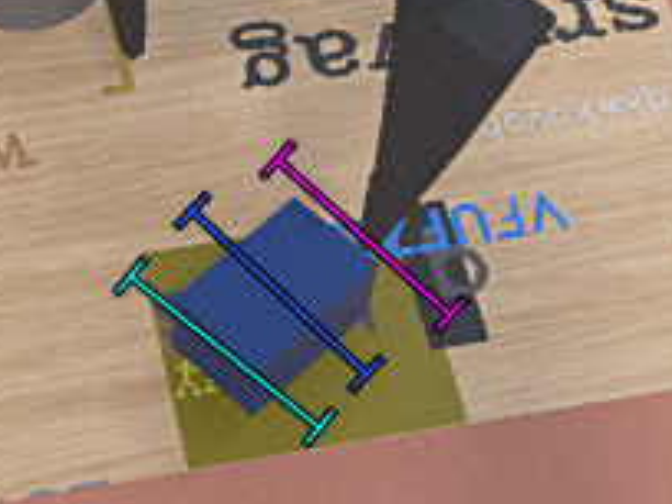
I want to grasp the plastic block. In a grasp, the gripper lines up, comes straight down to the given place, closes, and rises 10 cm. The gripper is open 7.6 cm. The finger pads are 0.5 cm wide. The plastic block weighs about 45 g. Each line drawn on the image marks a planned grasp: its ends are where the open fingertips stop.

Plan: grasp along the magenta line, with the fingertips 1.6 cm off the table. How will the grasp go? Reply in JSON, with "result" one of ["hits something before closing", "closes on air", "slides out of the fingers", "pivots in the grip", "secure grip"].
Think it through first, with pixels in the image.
Open fingertips: (277, 159) and (450, 314)
Way in: clear.
Between the pads: nothing. They close 0.7 cm to the side of it.
Answer: {"result": "closes on air"}
